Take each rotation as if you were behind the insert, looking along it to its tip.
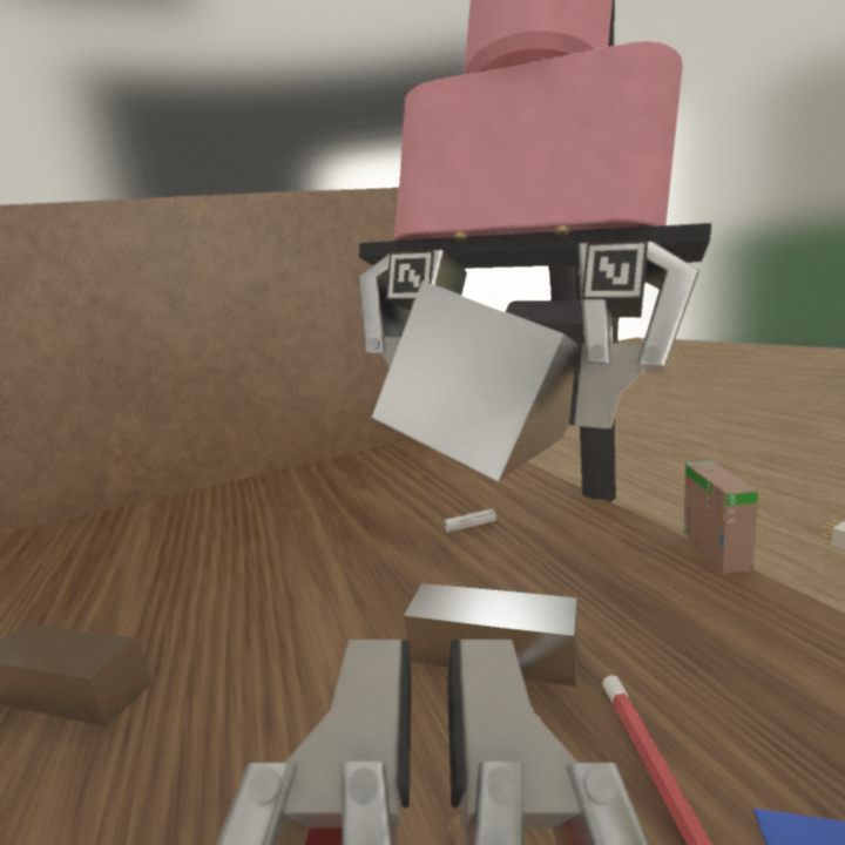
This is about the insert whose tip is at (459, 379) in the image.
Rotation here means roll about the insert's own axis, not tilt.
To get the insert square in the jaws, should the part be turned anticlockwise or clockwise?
clockwise
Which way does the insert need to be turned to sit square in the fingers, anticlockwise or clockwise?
clockwise
